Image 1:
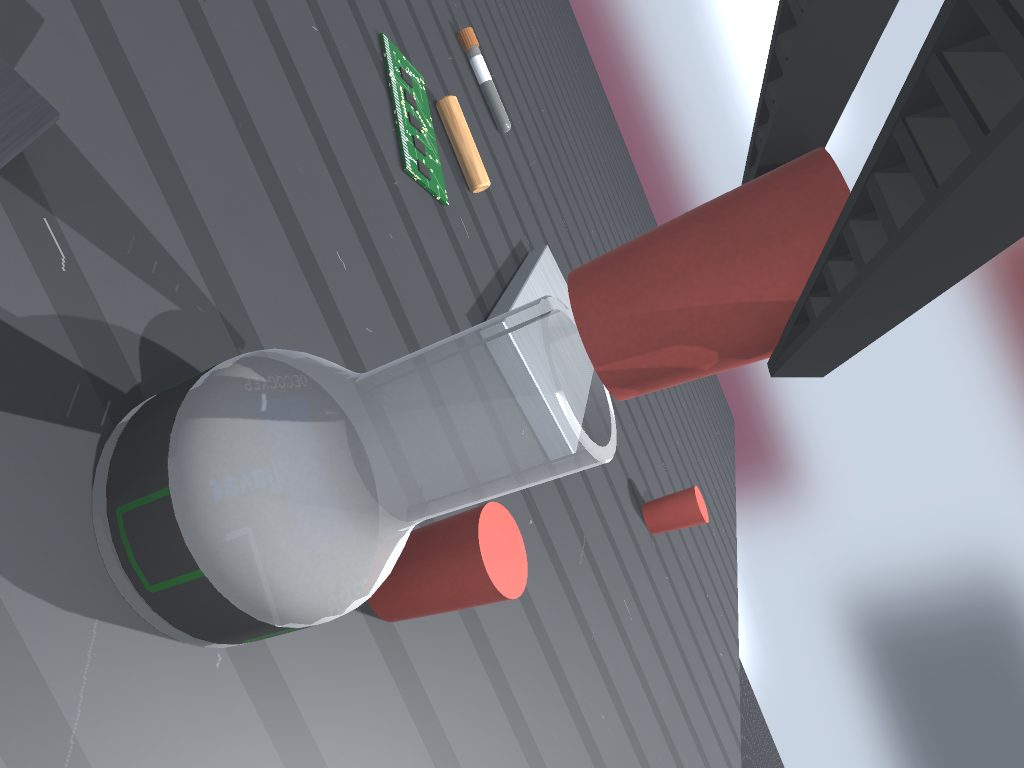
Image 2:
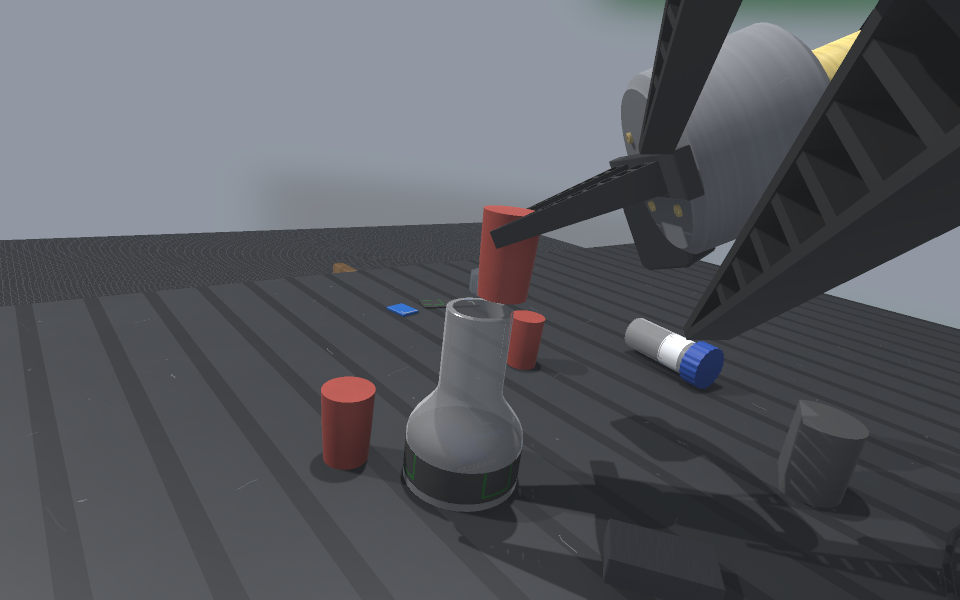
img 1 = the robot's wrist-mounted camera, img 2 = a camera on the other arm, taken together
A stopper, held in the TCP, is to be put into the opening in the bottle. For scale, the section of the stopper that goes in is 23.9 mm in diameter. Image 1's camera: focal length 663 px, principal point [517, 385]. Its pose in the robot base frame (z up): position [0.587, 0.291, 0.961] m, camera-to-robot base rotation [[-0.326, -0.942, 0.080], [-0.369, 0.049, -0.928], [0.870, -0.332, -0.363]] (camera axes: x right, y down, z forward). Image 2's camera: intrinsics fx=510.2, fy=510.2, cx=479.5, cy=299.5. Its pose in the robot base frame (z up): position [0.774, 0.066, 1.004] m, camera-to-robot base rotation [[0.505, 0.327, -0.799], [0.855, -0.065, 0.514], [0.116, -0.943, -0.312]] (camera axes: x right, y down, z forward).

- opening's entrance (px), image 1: [581, 377]
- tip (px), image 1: [598, 334]
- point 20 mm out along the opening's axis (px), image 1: [695, 334]
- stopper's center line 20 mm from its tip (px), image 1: [724, 285]
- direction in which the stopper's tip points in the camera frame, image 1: [-0.87, 0.33, 0.36]
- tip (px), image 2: [502, 296]
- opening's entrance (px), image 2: [480, 308]
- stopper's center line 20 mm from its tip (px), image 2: [508, 251]
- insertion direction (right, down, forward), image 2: [-0.12, 0.94, 0.31]
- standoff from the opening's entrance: 7 mm
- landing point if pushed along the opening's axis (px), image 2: [499, 310]
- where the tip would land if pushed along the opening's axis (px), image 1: [558, 350]

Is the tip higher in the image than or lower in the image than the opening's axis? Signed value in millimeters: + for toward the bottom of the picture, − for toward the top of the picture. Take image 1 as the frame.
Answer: -5

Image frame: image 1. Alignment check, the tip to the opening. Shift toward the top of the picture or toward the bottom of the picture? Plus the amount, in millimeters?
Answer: 5 mm down

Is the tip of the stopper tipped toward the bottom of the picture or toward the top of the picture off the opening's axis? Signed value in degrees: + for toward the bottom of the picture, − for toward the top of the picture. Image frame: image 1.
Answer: 0

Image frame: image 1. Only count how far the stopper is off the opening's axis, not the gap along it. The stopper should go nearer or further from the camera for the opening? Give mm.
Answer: Further, 7 mm.

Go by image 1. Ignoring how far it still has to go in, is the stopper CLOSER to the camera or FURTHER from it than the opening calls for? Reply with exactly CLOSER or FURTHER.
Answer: CLOSER

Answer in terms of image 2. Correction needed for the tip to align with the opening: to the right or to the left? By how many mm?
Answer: 9 mm left

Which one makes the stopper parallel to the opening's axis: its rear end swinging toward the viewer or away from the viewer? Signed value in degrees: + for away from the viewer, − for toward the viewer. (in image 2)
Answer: 0
